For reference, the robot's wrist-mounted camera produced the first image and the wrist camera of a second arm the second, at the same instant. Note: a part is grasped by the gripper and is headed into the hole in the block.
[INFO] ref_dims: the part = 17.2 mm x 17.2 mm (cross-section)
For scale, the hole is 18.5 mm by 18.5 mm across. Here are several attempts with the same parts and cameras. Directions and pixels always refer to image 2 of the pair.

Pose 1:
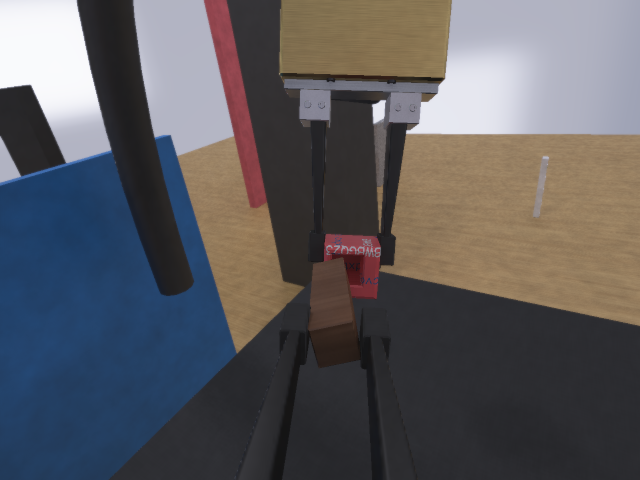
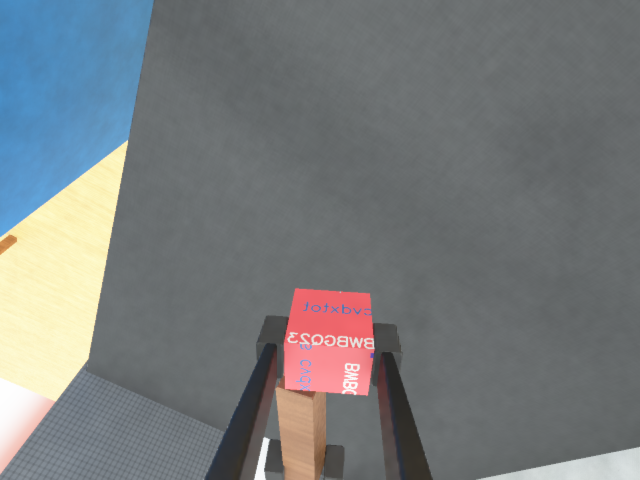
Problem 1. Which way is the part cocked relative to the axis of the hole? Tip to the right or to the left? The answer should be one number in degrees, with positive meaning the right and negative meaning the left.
-2
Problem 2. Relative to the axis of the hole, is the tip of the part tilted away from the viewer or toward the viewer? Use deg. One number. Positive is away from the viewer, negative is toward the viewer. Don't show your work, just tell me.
0
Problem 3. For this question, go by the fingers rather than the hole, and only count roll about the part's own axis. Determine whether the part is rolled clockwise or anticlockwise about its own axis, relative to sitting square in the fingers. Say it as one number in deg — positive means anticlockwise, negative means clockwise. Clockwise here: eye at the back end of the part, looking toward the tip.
16
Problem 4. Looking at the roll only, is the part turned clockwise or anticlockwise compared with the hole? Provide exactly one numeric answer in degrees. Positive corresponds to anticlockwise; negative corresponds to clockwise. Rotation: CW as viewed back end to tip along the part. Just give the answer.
16
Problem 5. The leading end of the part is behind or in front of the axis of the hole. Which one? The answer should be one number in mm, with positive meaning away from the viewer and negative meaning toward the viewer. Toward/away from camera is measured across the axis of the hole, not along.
0
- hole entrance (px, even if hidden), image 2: [321, 366]

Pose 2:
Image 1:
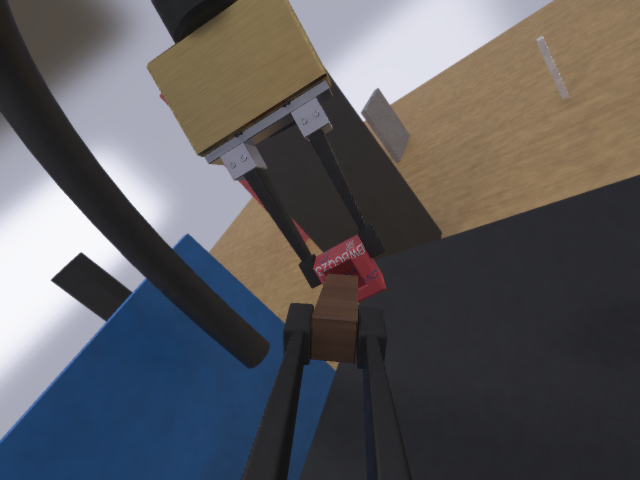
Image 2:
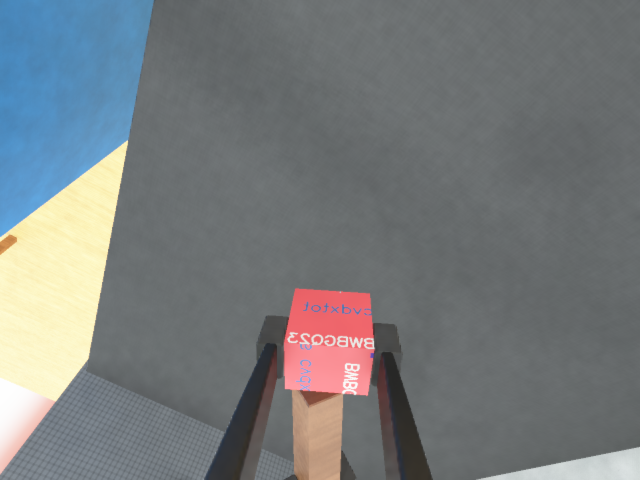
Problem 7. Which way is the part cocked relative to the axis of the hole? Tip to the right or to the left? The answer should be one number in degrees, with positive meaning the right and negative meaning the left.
-2
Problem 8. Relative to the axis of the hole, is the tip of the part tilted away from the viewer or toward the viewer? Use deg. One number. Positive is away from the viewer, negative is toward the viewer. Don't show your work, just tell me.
8
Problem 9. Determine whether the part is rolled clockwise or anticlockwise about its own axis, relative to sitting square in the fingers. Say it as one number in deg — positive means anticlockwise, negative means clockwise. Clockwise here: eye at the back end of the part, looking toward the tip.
0
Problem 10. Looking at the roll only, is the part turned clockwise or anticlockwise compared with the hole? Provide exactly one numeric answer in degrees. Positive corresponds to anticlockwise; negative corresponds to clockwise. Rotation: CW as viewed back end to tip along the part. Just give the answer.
-32
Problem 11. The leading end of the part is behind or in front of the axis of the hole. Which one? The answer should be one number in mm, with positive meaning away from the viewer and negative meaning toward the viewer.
0
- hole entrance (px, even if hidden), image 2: [321, 366]

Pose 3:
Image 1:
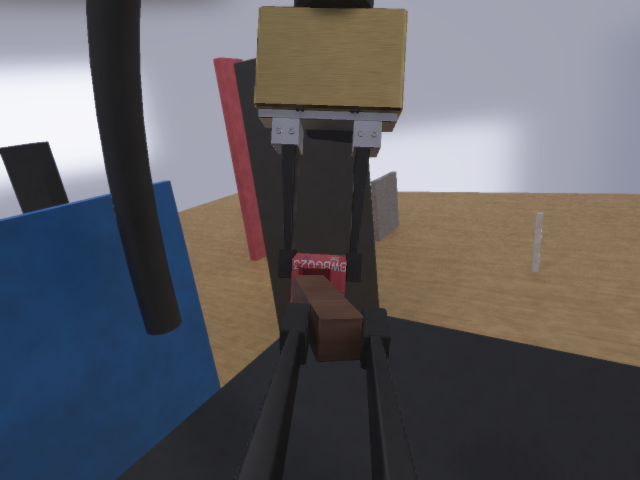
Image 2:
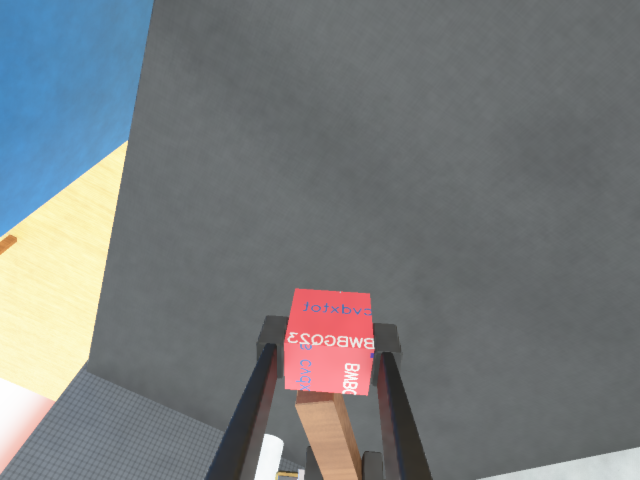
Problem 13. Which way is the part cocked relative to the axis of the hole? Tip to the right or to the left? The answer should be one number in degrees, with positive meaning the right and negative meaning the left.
-15
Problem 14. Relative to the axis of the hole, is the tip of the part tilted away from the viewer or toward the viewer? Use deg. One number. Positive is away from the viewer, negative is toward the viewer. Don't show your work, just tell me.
1
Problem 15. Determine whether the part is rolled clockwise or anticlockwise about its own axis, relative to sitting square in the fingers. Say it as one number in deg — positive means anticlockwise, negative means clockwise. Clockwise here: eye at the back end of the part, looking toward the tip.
0
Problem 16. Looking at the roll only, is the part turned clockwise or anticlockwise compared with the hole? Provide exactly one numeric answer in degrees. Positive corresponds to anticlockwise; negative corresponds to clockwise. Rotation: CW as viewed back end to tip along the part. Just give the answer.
0
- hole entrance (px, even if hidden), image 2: [321, 366]

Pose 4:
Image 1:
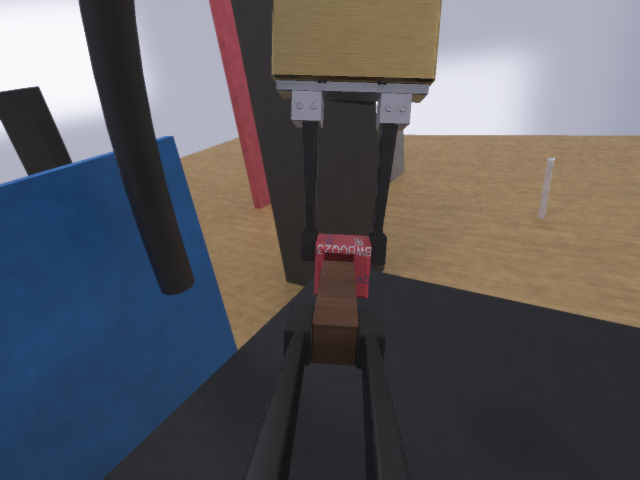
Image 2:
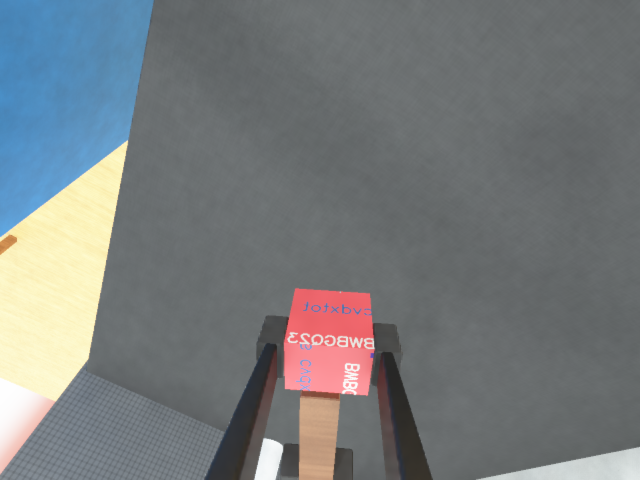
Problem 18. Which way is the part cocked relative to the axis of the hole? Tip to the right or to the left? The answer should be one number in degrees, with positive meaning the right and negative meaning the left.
0
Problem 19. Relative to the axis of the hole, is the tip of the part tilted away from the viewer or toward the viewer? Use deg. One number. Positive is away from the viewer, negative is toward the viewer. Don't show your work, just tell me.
0
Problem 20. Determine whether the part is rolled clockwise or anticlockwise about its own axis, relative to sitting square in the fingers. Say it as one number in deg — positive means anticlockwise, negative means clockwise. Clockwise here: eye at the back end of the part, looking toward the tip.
0
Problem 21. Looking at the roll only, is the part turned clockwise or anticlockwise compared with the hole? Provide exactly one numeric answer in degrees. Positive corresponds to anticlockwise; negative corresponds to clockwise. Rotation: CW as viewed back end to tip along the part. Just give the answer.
0
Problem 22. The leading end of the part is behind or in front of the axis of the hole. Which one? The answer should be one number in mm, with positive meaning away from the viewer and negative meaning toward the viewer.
0
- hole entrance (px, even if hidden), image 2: [321, 366]
